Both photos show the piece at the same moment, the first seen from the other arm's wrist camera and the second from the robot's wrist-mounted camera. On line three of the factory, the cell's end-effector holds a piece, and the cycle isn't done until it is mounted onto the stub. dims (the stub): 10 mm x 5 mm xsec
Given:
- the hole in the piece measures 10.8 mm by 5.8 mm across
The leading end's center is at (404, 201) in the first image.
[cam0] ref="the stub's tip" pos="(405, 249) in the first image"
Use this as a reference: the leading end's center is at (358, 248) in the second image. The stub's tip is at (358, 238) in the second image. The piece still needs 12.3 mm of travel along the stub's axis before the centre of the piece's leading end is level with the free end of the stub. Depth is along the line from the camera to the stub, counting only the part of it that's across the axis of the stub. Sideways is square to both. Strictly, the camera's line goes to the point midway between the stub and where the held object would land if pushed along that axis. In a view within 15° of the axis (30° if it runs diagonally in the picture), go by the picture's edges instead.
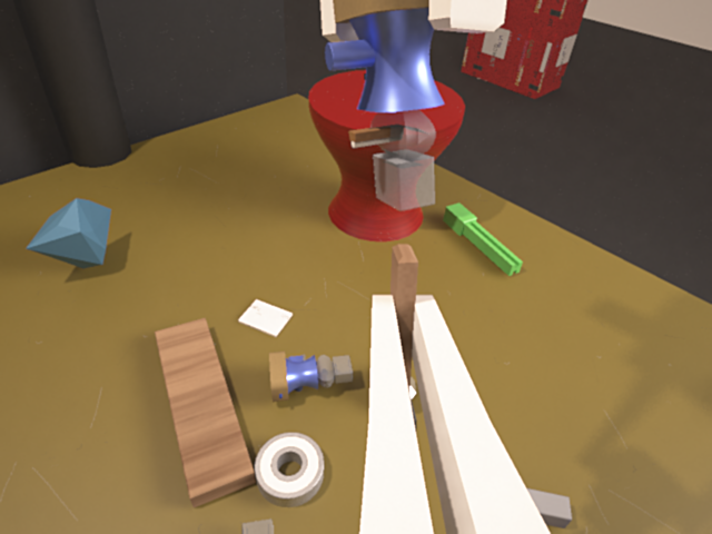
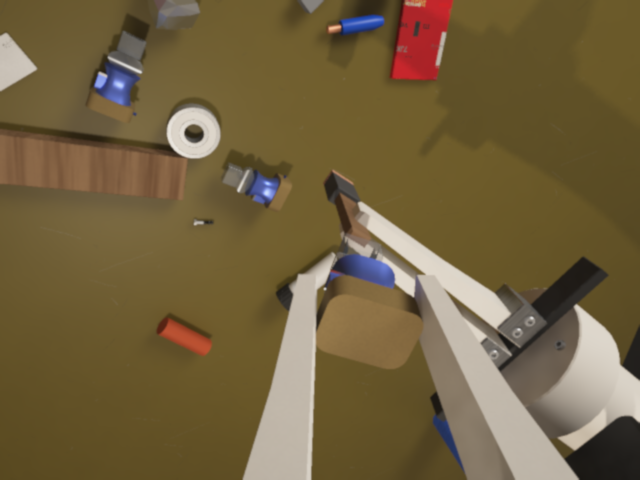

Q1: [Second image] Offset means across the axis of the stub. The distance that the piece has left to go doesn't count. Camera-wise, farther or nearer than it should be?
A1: Nearer

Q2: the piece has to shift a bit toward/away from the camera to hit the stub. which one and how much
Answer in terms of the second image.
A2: away, 1.6 mm

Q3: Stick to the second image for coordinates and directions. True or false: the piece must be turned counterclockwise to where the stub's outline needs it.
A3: False

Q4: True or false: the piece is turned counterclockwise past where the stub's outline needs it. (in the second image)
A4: True

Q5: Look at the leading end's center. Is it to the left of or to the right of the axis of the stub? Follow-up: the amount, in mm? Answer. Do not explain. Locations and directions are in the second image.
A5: 1.5 mm left

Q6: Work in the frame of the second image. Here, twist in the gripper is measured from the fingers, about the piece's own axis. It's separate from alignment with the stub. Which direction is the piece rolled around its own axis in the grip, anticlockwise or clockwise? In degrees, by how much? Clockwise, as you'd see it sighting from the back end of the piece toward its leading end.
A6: 18° clockwise

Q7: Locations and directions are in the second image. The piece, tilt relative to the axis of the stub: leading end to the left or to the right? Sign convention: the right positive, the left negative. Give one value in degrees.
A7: 6

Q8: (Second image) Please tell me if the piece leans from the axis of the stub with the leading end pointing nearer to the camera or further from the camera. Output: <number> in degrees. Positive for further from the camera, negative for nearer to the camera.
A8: -1
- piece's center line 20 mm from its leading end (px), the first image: (400, 118)
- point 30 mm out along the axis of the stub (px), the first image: (411, 129)
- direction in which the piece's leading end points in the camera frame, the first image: [0.09, 0.92, 0.39]
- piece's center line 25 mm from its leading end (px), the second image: (362, 283)
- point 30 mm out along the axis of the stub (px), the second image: (371, 271)
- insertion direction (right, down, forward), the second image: [-0.07, -0.39, 0.92]
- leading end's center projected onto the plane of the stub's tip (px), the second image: (354, 236)
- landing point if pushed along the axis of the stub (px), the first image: (402, 246)

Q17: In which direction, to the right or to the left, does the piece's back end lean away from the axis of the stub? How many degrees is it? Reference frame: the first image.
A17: 6° left

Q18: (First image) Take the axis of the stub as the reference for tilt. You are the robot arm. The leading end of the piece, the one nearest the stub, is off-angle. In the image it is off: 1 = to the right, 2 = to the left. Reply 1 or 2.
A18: 1
